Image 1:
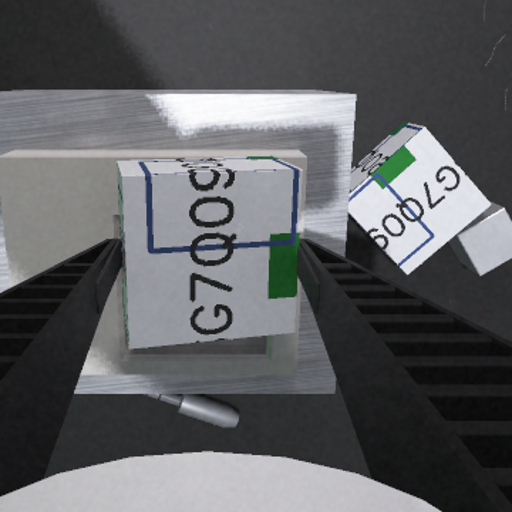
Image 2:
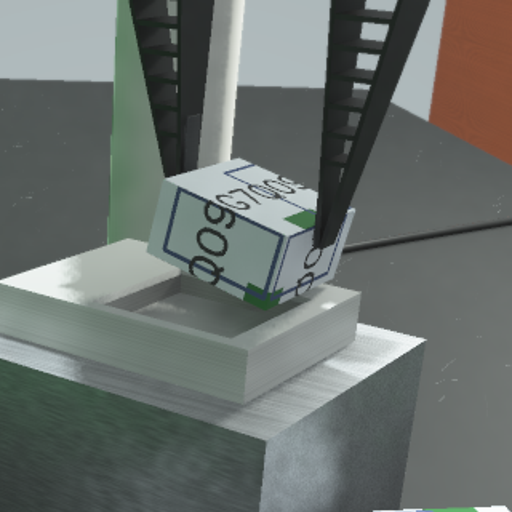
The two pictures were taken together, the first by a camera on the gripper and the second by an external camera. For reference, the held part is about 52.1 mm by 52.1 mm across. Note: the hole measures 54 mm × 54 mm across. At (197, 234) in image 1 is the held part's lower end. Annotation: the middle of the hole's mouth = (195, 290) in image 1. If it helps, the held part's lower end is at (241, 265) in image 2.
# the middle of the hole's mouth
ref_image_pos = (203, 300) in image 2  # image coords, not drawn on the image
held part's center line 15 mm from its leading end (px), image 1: (205, 247)
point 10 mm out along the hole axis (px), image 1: (194, 301)
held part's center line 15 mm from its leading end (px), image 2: (252, 228)
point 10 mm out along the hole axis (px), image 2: (205, 273)
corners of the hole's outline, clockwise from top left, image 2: (98, 301), (181, 269), (305, 299), (229, 335)
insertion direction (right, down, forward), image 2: [-0.05, 0.90, 0.44]
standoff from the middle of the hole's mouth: 7.8 mm
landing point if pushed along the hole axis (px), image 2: (239, 286)
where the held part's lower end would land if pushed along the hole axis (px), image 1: (197, 228)
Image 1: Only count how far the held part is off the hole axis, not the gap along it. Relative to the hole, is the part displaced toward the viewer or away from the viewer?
Toward the viewer
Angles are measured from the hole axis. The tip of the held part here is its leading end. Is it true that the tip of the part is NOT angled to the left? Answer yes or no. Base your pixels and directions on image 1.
no
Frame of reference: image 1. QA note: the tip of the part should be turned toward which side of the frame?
Right
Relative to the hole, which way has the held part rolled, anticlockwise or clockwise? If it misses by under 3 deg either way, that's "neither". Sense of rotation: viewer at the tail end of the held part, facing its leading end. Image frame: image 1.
neither
